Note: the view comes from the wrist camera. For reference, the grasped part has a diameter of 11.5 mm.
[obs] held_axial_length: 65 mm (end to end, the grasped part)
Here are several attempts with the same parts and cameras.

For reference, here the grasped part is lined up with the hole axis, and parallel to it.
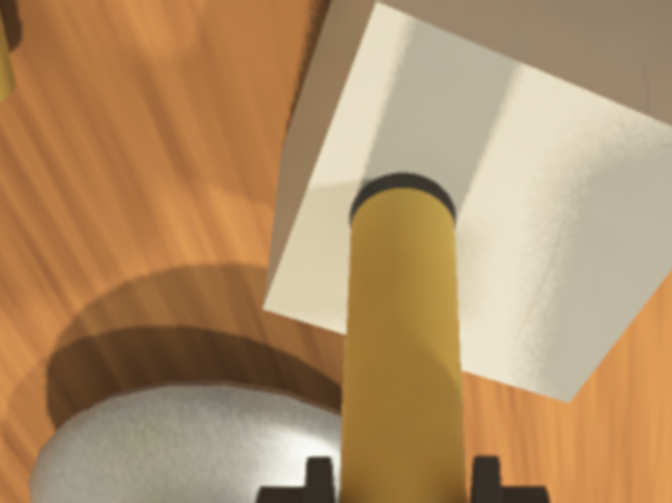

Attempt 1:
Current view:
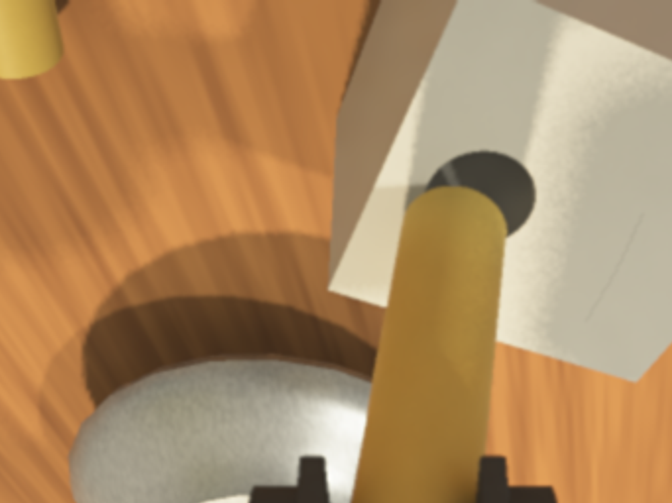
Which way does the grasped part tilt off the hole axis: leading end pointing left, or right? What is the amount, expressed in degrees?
Right, 7°
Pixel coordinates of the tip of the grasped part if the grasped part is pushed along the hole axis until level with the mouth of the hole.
(453, 227)
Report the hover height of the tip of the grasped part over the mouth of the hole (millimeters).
0.9 mm

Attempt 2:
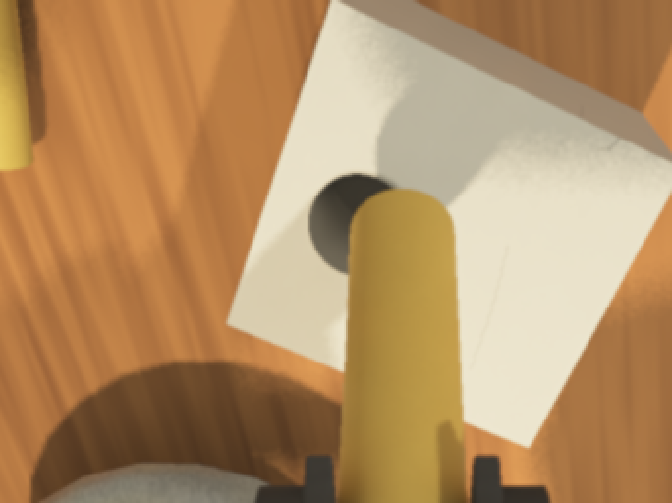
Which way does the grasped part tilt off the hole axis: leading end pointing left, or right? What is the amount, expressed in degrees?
Left, 8°
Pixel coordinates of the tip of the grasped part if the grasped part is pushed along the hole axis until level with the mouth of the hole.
(406, 212)
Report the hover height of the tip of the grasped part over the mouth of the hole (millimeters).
9.2 mm

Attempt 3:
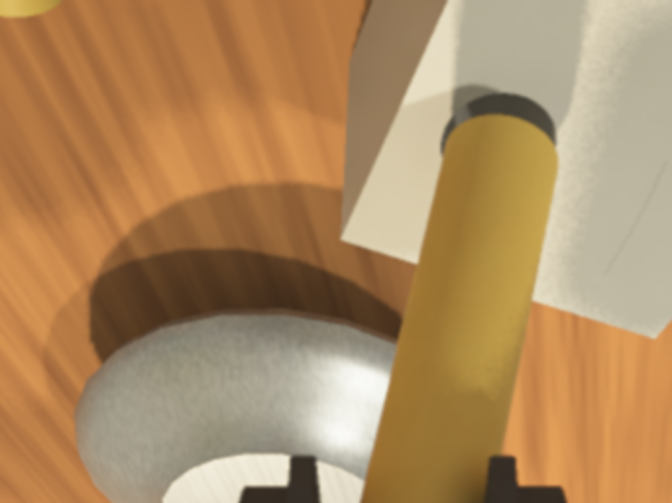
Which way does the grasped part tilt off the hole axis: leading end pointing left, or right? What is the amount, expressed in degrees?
Right, 13°
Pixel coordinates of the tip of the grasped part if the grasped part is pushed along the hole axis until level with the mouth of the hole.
(499, 131)
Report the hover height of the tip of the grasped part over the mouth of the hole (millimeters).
4.2 mm

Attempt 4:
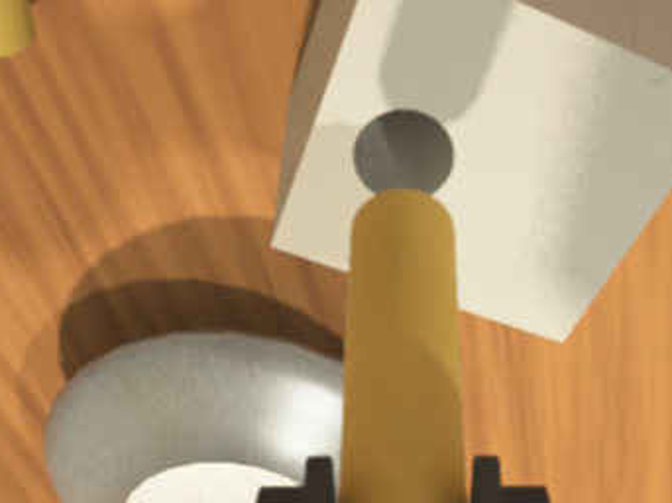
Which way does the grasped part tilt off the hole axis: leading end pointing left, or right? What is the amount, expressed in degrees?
0°
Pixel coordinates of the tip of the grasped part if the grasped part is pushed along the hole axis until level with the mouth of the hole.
(403, 159)
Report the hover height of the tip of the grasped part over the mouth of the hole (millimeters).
14.1 mm

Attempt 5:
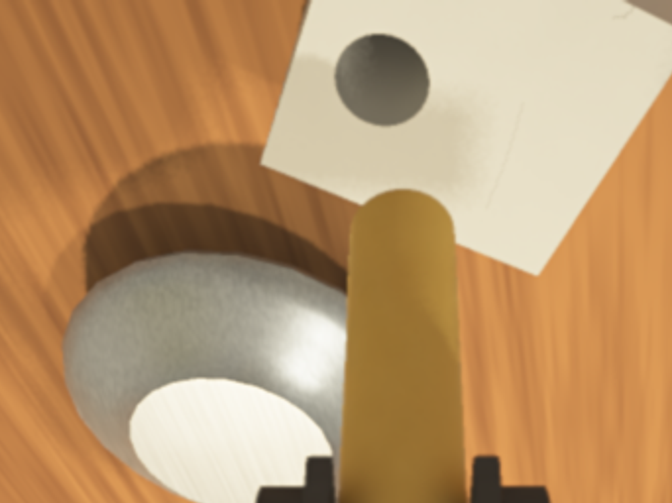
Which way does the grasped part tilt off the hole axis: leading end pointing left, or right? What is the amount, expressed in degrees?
Left, 5°
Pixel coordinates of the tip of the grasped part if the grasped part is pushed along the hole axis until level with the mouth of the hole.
(424, 87)
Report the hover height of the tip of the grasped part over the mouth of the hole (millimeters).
28.4 mm

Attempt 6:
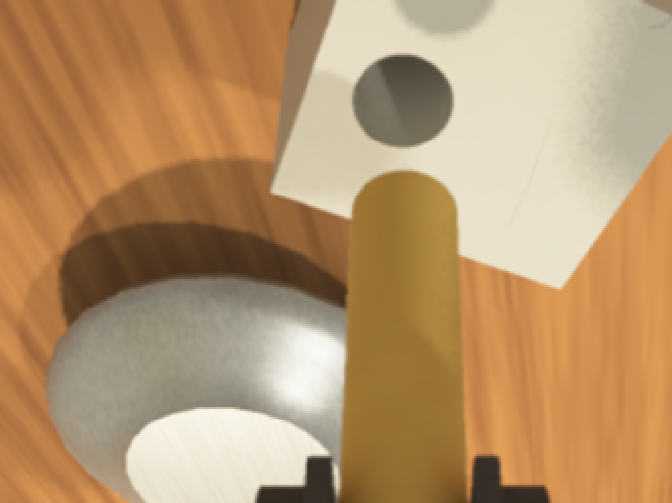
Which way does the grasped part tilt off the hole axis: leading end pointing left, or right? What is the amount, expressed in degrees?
0°
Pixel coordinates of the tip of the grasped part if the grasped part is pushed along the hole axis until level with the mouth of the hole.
(405, 103)
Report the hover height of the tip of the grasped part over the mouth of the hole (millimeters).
19.7 mm

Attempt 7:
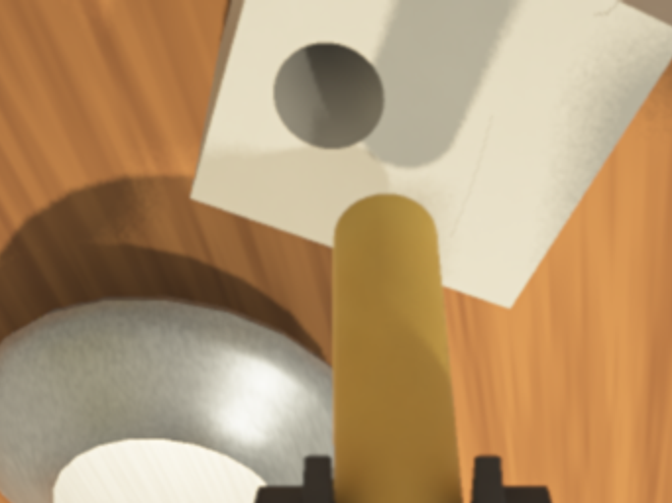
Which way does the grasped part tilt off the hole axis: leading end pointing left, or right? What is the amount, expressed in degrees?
Left, 2°
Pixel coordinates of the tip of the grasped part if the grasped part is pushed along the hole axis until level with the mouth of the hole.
(386, 181)
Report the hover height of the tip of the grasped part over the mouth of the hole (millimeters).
10.7 mm
